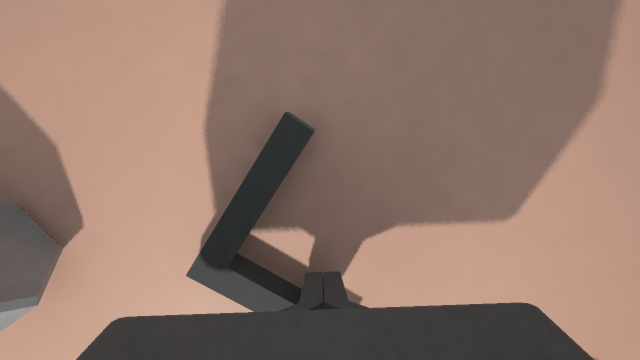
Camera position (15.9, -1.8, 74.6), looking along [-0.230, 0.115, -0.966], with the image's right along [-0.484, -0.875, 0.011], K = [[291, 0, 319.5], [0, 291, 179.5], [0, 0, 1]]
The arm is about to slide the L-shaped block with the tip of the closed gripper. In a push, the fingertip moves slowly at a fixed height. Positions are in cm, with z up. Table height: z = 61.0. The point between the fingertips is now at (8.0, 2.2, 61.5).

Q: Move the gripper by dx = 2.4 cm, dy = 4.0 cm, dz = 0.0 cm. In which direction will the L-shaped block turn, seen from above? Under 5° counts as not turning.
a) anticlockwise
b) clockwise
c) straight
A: b

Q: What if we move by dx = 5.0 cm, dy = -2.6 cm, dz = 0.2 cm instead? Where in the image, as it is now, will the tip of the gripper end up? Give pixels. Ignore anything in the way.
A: (319, 176)

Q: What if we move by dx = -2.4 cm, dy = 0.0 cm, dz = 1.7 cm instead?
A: (348, 341)

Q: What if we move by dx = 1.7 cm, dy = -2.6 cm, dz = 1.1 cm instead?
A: (357, 242)

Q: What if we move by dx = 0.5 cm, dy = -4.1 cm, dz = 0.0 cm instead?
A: (390, 237)

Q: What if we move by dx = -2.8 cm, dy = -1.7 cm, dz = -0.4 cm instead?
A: (374, 302)
